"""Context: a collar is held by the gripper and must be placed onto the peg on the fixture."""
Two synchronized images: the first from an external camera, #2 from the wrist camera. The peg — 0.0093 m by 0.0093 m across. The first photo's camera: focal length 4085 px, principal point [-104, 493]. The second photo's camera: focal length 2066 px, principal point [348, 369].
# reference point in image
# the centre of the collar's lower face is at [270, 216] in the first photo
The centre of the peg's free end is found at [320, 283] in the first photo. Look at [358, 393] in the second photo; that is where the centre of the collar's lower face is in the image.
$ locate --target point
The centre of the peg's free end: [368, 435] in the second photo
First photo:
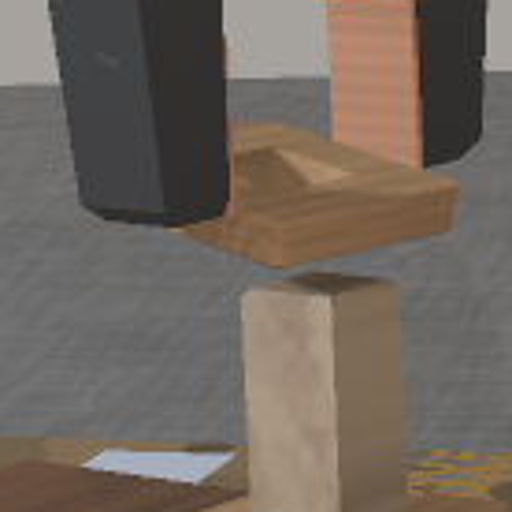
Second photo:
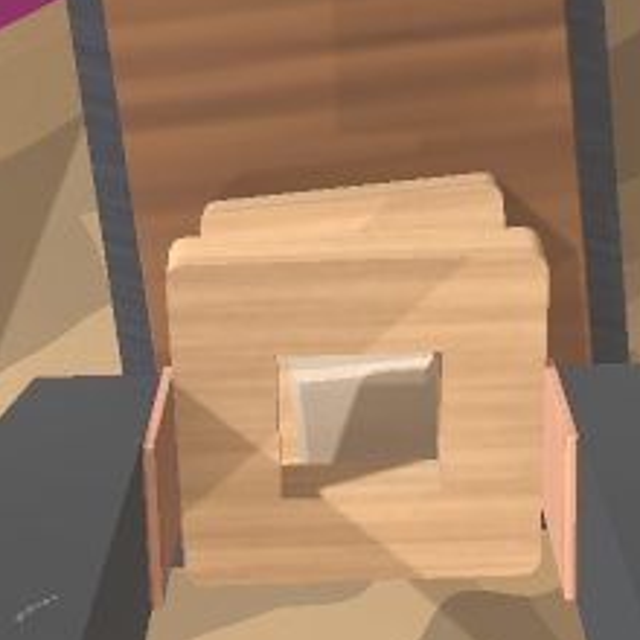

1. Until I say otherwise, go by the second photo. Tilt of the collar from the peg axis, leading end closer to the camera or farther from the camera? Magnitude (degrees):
10 deg closer
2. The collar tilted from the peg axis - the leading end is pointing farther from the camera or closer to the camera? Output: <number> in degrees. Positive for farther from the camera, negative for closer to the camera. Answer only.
-10
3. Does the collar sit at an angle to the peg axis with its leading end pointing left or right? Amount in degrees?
1 deg left
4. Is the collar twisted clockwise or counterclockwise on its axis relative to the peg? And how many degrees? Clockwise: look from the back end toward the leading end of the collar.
5 deg clockwise
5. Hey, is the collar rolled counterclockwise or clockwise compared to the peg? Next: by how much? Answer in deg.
5 deg clockwise
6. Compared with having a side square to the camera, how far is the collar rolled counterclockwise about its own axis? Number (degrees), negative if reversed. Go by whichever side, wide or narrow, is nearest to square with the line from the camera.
-3
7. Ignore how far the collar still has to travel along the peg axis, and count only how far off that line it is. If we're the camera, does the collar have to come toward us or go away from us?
away from us
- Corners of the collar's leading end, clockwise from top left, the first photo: [84, 201], [264, 165], [457, 231], [276, 271]
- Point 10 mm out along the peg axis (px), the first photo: [314, 162]
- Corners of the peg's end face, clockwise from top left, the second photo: [299, 383], [425, 369], [437, 487], [313, 500]
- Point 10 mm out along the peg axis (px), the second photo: [371, 492]
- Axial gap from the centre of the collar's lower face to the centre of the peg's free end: 5.3 mm
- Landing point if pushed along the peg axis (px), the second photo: [357, 366]
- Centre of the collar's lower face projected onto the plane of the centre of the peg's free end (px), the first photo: [273, 279]
